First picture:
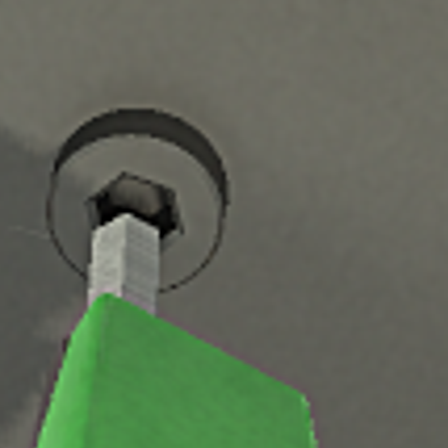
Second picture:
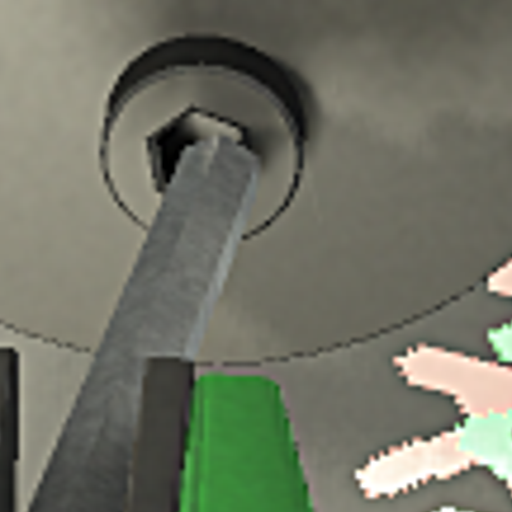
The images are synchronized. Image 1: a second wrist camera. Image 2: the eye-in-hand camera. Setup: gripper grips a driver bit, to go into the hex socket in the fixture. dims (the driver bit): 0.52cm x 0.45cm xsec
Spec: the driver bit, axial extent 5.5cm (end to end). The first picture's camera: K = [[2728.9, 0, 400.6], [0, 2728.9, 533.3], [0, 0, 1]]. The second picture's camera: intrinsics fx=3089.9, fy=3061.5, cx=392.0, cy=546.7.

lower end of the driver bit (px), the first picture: [127, 246]
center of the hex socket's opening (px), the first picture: [134, 218]
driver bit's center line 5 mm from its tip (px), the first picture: [125, 274]
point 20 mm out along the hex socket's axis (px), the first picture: [108, 362]
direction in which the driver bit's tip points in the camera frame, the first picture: [-0.07, -0.46, 0.88]
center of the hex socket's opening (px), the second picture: [201, 159]
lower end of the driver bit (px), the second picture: [222, 169]
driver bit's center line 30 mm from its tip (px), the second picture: [122, 415]
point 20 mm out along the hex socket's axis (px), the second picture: [181, 319]
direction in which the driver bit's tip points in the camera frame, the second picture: [0.13, -0.53, 0.84]
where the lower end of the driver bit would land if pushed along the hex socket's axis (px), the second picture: [223, 156]
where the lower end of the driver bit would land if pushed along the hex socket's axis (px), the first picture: [129, 235]
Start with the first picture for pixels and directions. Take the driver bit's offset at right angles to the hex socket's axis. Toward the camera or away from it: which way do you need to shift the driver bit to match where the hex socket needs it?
Toward
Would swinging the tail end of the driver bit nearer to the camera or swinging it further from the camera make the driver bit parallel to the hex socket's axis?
further
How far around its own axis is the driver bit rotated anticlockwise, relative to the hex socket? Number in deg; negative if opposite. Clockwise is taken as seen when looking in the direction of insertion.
-11.2
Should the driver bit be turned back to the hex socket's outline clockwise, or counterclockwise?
counterclockwise
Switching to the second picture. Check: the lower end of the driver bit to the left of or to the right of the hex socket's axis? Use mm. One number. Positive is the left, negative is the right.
-1.3
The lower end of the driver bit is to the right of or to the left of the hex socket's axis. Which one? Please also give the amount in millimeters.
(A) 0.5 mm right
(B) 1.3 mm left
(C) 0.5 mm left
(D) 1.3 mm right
D
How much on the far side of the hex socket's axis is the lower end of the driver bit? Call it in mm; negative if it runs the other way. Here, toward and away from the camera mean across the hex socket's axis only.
-0.4
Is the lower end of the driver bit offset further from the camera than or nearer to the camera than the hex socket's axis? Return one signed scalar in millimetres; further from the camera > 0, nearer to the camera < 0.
-0.4
